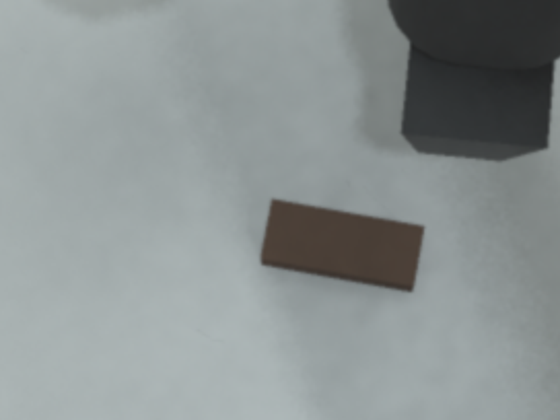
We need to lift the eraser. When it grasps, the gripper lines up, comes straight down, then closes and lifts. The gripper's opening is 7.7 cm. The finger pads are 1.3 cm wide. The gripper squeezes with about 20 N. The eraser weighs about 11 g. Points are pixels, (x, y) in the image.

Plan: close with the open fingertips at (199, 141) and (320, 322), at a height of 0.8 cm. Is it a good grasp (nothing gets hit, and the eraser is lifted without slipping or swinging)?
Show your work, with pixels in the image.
Way in: clear.
The fingers overlap it by 0.4 cm from their tips.
They meet a corner or a slope.
That's too steep for friction to hold.
Answer: No.
